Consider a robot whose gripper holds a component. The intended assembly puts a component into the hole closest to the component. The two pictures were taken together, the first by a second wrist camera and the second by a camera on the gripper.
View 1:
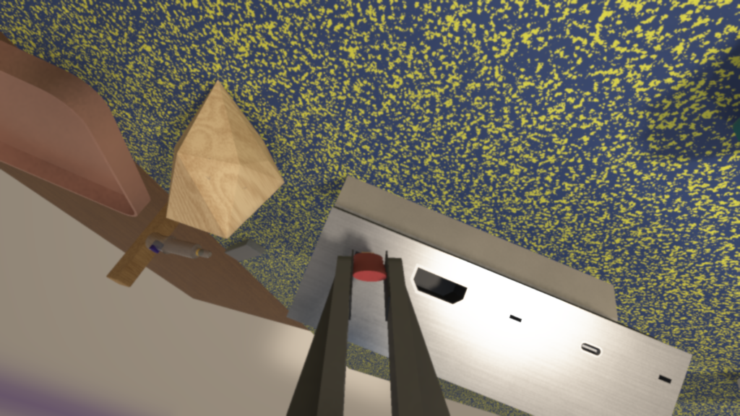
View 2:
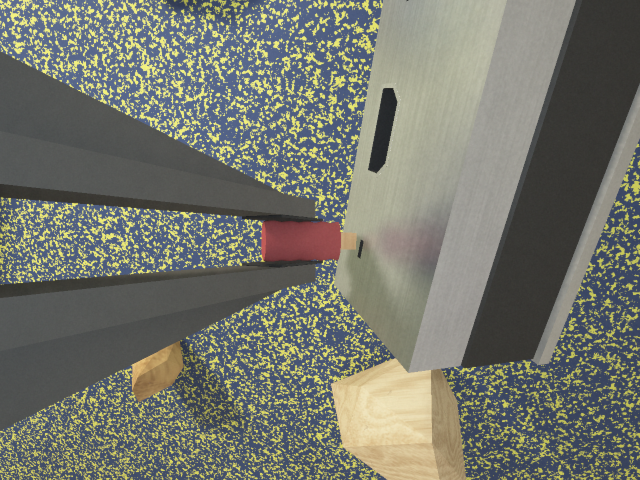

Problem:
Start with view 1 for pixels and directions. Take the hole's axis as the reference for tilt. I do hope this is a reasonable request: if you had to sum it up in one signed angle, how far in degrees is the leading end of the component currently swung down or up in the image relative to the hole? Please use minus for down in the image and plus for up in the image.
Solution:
+7°
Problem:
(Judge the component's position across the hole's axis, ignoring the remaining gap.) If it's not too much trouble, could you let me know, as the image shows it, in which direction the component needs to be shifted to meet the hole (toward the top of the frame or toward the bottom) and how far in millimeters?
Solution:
Toward the bottom of the frame, 1 mm
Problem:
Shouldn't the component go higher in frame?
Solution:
No
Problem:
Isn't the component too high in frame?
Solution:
Yes
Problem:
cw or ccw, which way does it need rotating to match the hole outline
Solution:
cw
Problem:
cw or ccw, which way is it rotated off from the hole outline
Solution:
ccw
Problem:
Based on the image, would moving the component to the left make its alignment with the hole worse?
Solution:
No
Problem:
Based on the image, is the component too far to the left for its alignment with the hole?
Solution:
No
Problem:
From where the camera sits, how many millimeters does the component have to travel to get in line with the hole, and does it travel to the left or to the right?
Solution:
2 mm, to the left
